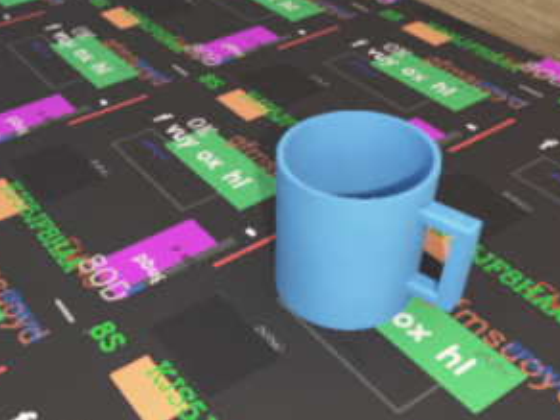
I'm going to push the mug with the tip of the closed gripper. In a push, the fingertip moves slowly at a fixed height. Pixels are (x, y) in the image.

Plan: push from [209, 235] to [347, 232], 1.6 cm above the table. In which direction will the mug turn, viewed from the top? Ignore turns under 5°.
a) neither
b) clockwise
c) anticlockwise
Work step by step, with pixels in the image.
In the image, it goes mostly right.
The center of mass is at [358, 235]. Projected to the push's height, it's at [355, 263].
The push's line passes above the center of mass.
Pushing right, above the center of mass, turns it clockwise.
Answer: b
